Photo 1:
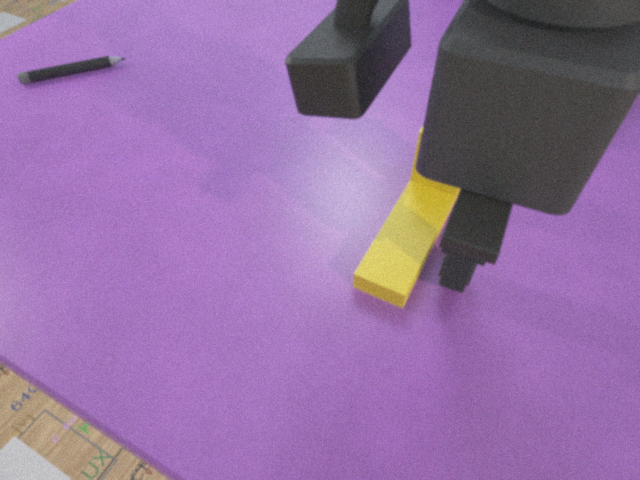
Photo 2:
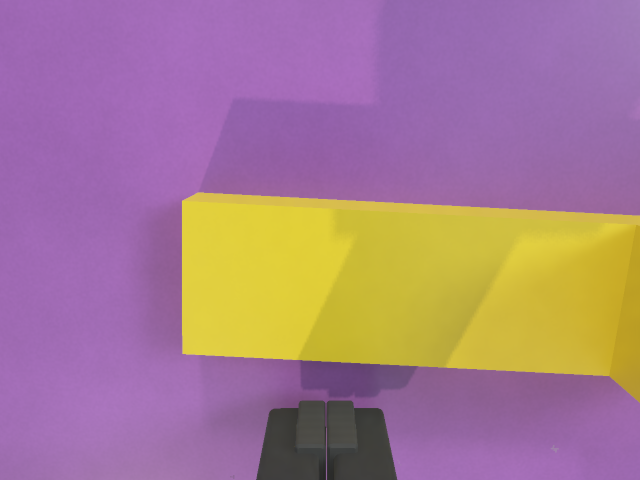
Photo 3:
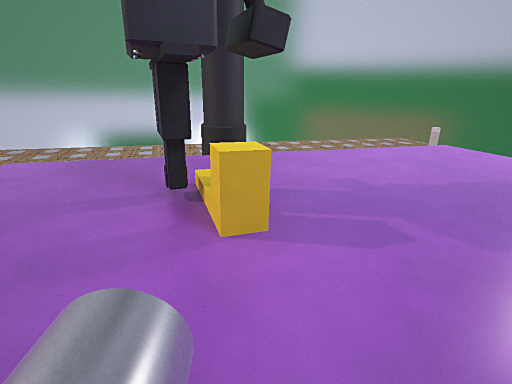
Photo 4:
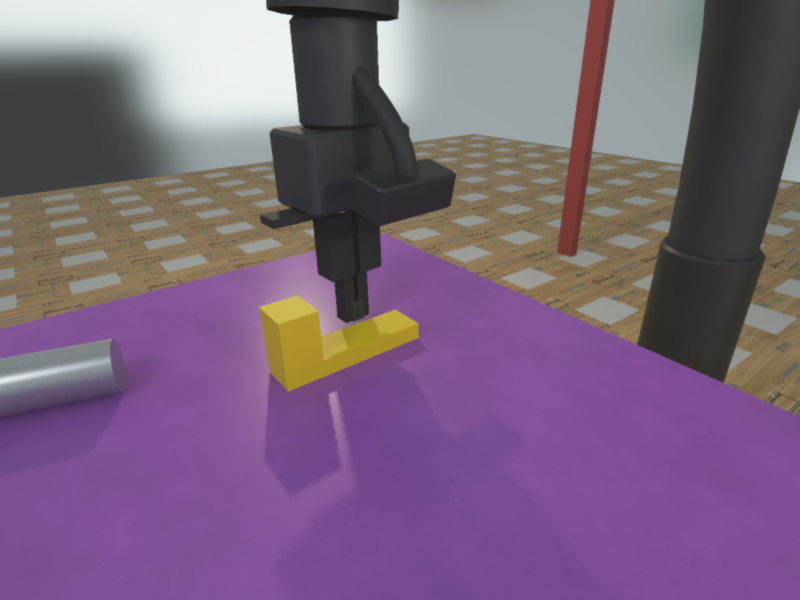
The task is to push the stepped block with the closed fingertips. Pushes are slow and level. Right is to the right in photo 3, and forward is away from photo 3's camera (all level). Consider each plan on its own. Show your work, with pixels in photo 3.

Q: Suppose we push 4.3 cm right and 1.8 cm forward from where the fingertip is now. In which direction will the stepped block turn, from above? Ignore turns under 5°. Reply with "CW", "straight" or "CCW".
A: Center of mass: (229, 187)
Path: (176, 184) to (232, 179)
Looking along the push, its line passes 4.5 cm left of the center of mass.
Pushing on the left turns it clockwise.
Answer: CW

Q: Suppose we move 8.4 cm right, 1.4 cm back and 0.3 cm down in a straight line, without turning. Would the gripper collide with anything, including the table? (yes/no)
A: Path of the gripper's tip: (176, 184) to (283, 196)
Height above the table: 0.8 cm to 0.5 cm
After 1.2 cm, a finger hits the stepped block at (202, 186).
Answer: yes

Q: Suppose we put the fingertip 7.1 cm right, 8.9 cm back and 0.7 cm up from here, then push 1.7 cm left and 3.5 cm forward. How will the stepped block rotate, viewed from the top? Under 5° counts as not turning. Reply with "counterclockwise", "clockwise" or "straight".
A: Center of mass: (229, 187)
Path: (271, 228) to (240, 202)
Looking along the push, its line passes 0.3 cm left of the center of mass.
That leaves almost no lever to turn it.
Answer: straight

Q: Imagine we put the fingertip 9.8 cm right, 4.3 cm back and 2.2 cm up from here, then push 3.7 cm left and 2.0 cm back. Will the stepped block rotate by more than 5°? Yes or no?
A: Center of mass: (229, 187)
Path: (311, 175) to (252, 183)
Looking along the push, its line passes 3.6 cm left of the center of mass.
Pushing on the left turns it clockwise.
Answer: Yes

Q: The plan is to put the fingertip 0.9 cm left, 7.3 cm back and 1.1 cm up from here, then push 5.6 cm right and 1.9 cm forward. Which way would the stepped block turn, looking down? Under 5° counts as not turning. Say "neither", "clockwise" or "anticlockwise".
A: Center of mass: (229, 187)
Path: (124, 205) to (229, 195)
Looking along the push, its line passes 2.3 cm right of the center of mass.
Pushing on the right turns it counterclockwise.
Answer: anticlockwise
